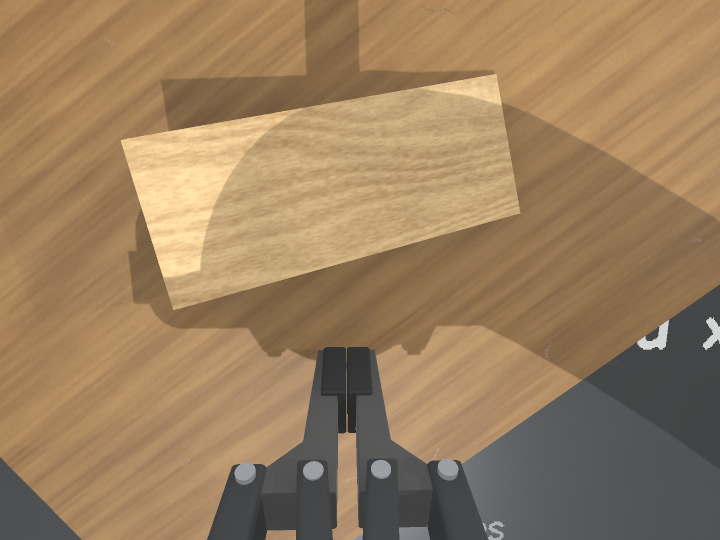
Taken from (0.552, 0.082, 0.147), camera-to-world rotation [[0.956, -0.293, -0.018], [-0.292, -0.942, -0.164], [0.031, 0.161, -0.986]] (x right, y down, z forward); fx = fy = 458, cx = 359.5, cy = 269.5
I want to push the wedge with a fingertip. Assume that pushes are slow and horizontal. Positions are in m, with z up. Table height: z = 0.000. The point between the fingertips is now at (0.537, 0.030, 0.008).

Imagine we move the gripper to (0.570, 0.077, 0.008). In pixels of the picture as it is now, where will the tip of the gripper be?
(405, 192)

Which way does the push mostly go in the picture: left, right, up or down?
up

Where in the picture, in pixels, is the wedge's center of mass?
(301, 193)

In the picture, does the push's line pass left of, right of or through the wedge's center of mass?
Right of it

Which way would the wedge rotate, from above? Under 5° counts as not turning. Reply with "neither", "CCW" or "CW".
CCW

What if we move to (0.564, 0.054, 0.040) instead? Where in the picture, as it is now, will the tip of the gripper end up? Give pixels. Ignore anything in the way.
(427, 290)

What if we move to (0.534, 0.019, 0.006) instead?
(349, 396)

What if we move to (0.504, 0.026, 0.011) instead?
(251, 412)
